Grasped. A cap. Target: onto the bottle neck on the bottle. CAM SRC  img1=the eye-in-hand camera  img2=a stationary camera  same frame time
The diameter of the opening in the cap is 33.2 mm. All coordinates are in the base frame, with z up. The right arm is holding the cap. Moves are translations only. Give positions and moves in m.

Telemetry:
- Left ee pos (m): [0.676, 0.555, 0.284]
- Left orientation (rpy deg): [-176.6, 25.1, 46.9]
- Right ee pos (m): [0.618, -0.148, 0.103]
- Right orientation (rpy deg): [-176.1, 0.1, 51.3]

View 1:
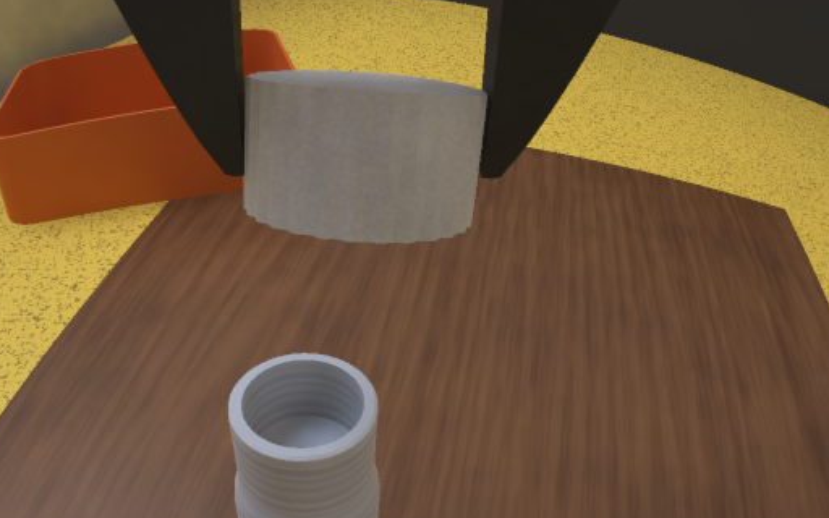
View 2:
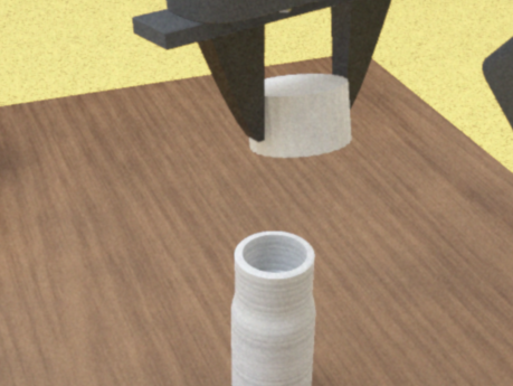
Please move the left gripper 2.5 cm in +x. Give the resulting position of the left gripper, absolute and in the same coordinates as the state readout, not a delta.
[0.701, 0.555, 0.284]

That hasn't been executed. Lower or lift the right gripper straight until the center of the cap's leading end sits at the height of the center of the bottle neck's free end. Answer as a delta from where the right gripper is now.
[0.000, 0.000, -0.048]
